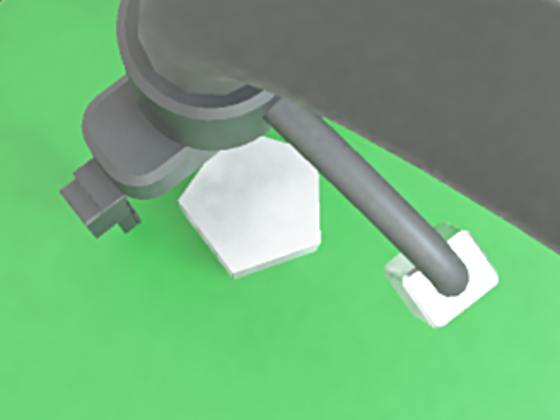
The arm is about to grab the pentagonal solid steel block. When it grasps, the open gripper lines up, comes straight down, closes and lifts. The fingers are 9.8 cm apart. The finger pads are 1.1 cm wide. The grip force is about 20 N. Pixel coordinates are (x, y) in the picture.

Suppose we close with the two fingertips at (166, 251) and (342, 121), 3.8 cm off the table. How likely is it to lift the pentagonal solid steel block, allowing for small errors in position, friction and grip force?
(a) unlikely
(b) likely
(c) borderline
a
